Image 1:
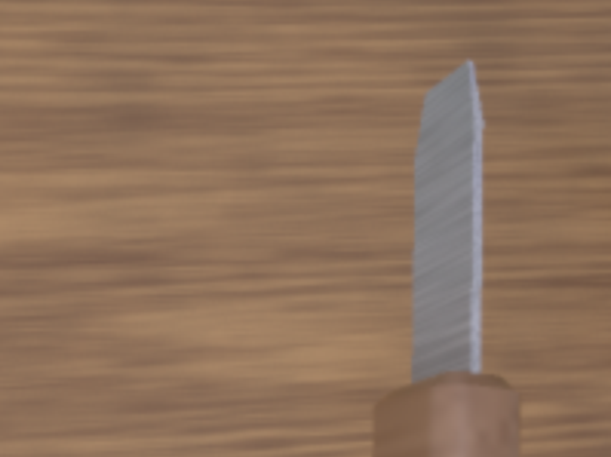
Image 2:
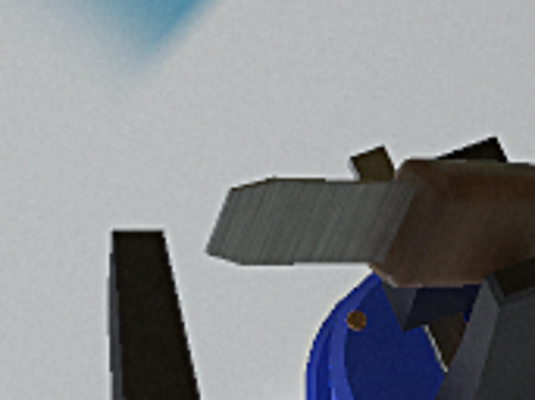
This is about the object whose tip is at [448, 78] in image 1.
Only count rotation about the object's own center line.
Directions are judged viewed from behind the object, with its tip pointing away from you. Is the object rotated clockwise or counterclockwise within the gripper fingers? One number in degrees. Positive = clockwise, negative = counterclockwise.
+30
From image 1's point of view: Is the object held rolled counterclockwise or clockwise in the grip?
clockwise
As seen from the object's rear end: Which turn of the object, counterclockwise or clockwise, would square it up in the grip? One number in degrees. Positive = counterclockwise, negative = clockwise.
+30
